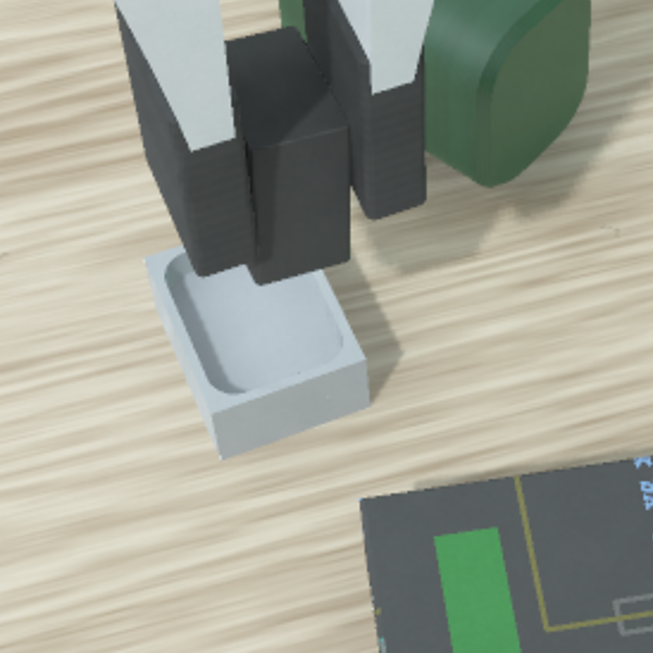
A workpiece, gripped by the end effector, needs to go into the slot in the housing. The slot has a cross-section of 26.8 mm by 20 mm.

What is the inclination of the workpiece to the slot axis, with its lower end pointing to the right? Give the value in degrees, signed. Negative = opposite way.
-4

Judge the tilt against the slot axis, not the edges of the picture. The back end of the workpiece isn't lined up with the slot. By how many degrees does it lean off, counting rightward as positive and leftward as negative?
+4°

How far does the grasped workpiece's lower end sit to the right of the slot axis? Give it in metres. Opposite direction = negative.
0.0052

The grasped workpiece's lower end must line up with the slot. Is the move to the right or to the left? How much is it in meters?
0.0052 m left

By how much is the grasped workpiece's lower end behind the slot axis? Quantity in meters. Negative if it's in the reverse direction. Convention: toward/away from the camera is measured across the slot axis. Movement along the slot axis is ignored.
-0.0076

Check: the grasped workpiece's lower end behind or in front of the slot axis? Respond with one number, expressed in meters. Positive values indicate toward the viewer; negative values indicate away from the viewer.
0.0076

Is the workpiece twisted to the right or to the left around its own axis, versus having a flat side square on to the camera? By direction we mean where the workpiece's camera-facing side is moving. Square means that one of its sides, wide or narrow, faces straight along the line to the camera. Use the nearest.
right

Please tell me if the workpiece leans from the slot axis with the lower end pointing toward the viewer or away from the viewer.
toward

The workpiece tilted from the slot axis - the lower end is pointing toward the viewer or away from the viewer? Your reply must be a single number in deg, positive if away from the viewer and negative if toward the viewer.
-5

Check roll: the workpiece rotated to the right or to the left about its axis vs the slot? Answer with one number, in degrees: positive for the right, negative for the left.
0
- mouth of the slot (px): (253, 307)
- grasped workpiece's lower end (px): (278, 222)
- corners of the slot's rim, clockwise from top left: (156, 261), (286, 218), (352, 354), (217, 402)
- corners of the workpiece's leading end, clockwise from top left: (206, 184), (299, 160), (352, 261), (256, 288)
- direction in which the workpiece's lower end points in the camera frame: [-0.10, 0.66, 0.75]
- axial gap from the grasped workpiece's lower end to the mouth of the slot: 0.0279 m
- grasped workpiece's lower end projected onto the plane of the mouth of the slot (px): (296, 344)
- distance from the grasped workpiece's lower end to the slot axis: 0.0092 m
